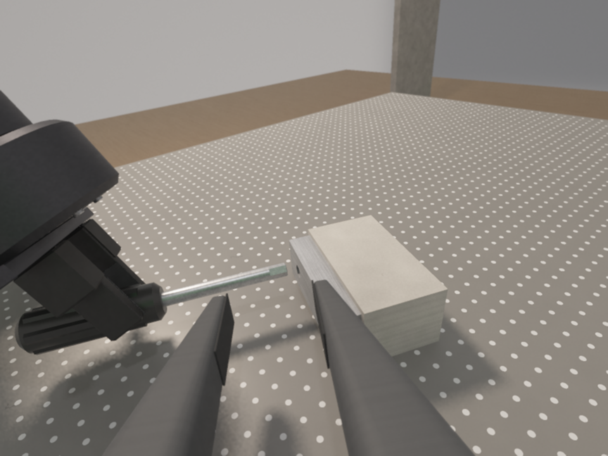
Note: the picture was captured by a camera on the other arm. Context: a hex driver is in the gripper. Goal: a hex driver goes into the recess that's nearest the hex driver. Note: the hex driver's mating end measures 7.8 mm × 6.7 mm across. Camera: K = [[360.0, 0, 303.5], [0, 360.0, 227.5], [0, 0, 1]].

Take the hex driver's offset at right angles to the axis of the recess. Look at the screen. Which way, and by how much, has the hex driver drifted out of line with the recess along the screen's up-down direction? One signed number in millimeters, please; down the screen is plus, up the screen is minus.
-2.9 mm
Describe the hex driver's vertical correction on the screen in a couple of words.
Move it down
